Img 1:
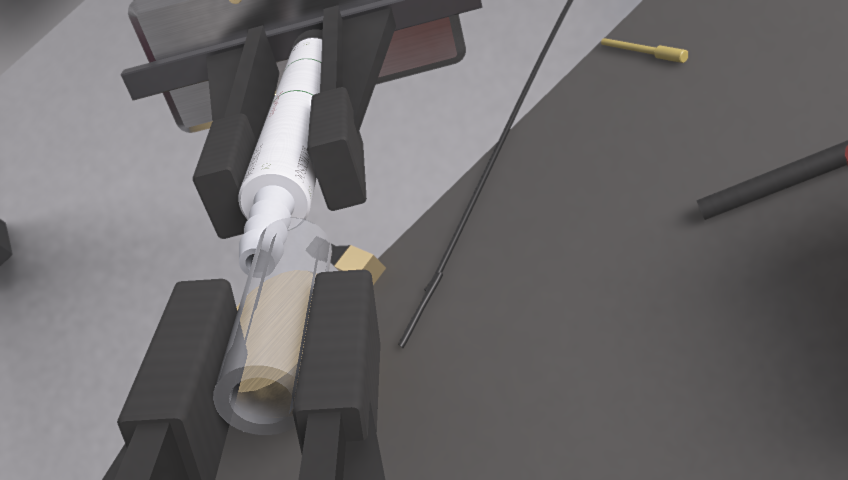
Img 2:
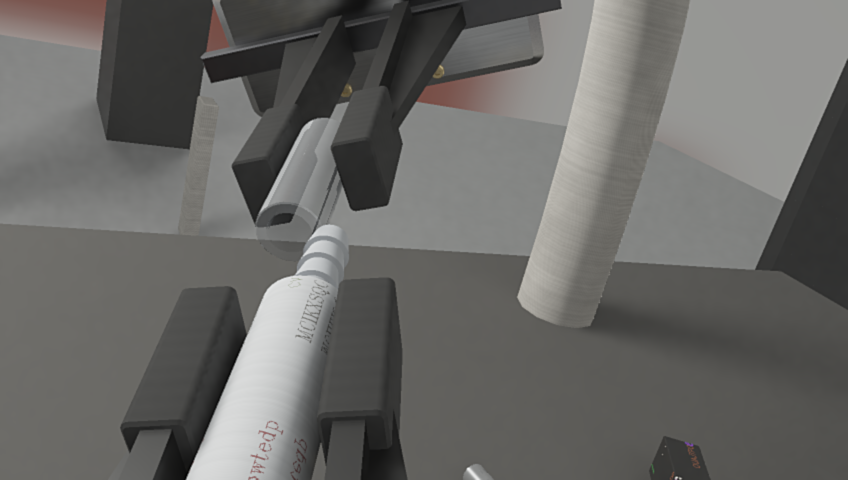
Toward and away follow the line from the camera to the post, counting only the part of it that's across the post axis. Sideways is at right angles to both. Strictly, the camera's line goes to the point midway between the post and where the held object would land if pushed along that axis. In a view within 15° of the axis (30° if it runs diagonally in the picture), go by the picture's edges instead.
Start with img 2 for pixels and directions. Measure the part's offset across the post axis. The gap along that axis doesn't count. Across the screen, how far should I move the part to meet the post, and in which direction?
8.1 mm to the right
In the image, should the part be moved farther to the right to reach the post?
Yes
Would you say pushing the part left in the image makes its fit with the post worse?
Yes
